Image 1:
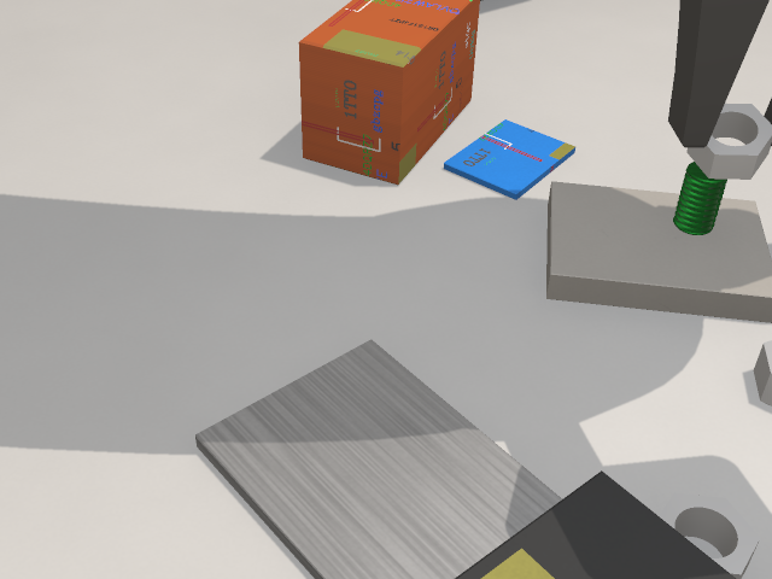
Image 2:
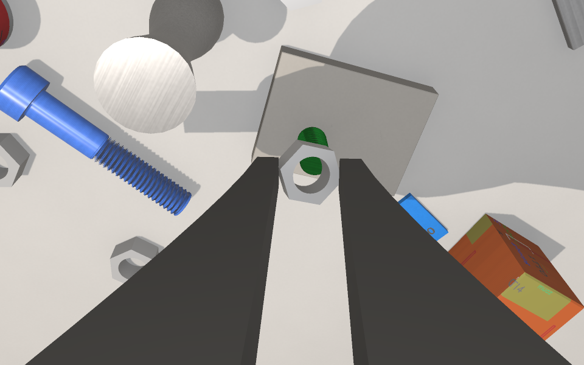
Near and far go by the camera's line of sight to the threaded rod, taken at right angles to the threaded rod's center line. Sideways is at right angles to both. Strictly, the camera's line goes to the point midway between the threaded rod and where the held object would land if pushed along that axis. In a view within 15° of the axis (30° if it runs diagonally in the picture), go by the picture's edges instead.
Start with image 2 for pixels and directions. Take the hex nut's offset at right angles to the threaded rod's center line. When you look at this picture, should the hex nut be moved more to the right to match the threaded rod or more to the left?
right
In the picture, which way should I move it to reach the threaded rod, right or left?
right
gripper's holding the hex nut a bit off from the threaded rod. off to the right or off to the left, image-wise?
to the left
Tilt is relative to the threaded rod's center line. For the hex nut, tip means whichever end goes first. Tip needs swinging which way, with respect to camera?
Toward the camera.
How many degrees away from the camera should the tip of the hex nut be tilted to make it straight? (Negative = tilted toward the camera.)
-13°
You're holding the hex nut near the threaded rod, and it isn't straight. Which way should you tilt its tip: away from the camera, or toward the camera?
toward
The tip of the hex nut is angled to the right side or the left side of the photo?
It is angled to the left side.
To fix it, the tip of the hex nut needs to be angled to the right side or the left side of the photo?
It needs to be angled to the right side.
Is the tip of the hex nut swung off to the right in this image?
No.
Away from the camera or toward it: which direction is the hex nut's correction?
Away from the camera.
